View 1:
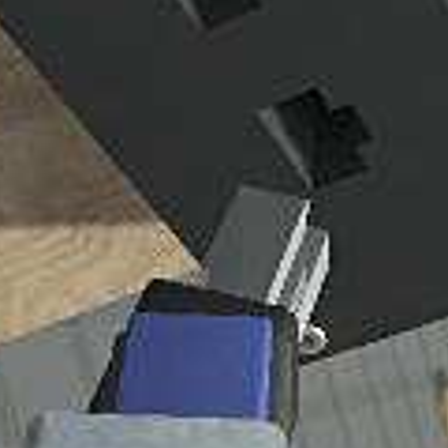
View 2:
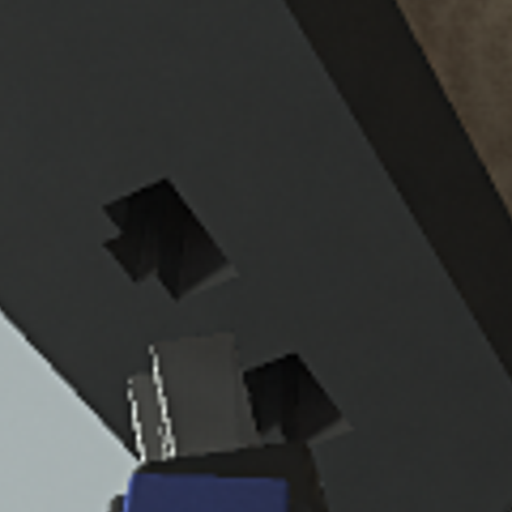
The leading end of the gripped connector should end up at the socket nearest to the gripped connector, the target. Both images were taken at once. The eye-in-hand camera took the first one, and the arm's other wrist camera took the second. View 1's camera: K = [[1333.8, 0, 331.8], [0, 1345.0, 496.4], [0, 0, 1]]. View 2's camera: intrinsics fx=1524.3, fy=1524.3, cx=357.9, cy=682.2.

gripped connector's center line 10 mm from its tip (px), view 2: (214, 471)
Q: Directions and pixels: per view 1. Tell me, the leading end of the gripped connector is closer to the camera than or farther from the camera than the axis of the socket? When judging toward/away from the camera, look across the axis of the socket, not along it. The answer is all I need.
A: closer
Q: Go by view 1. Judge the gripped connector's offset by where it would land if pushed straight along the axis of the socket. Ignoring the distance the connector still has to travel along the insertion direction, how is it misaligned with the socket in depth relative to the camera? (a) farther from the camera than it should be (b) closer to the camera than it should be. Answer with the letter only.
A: b
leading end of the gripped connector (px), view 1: (274, 235)
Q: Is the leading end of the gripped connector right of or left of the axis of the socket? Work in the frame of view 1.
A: left
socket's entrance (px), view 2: (171, 241)
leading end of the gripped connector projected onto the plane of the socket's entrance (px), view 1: (282, 124)
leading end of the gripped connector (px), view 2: (195, 386)
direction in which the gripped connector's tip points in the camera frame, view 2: [-0.22, -0.80, 0.56]
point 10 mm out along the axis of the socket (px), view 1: (311, 208)
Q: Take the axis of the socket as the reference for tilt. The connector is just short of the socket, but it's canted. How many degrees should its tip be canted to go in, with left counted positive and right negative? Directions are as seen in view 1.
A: +14°
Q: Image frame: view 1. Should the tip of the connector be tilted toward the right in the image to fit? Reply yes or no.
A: no
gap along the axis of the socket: 16.1 mm
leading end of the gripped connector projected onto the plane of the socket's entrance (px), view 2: (210, 261)
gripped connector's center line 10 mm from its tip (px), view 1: (243, 310)
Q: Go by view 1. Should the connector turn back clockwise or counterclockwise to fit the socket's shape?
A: counterclockwise
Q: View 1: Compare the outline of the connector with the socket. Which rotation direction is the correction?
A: Counterclockwise
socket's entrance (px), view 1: (314, 141)
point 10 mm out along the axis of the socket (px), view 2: (160, 317)
